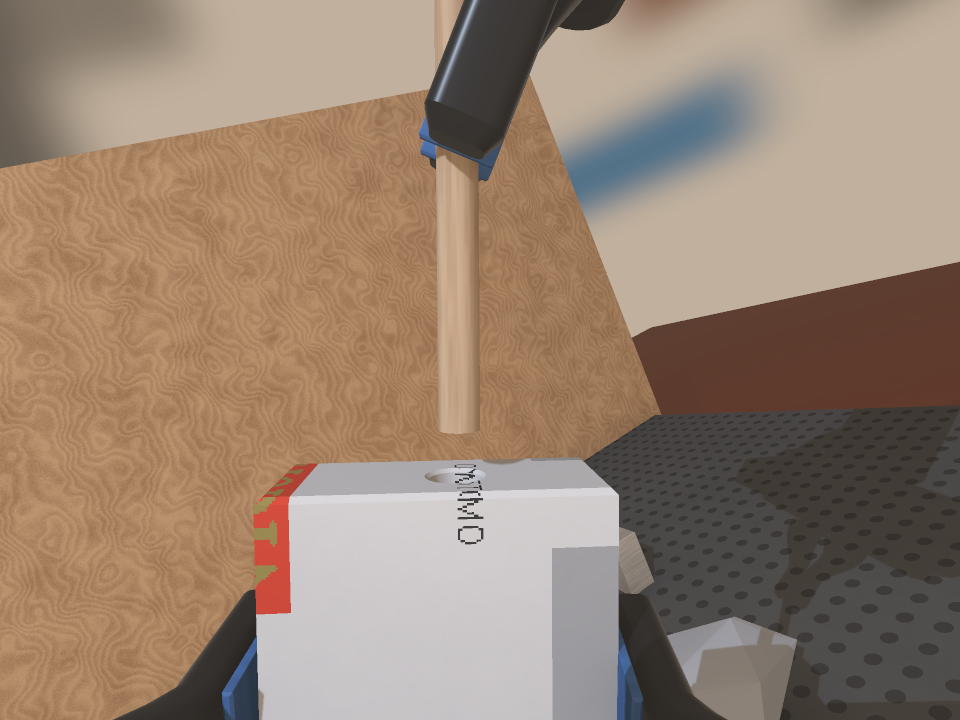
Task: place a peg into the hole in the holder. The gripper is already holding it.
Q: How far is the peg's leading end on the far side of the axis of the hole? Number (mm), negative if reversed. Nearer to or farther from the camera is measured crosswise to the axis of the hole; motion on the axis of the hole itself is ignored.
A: 0
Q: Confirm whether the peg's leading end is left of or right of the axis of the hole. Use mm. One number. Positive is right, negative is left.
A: 0
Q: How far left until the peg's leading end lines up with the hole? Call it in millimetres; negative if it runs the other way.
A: 0
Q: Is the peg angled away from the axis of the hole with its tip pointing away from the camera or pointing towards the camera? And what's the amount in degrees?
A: 0.0°
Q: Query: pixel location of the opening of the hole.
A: (455, 475)
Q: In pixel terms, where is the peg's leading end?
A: (459, 429)
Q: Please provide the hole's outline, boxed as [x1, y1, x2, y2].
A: [428, 468, 482, 482]
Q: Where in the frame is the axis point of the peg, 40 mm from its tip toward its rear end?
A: (456, 66)
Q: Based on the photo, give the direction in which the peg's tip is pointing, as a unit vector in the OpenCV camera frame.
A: [0.01, 1.00, 0.05]
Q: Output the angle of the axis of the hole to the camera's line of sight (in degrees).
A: 75.5°
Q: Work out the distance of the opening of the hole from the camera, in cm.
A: 6.8 cm
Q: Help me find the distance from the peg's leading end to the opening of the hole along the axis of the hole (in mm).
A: 5 mm
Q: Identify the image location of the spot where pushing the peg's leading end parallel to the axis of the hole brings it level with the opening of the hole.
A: (459, 475)
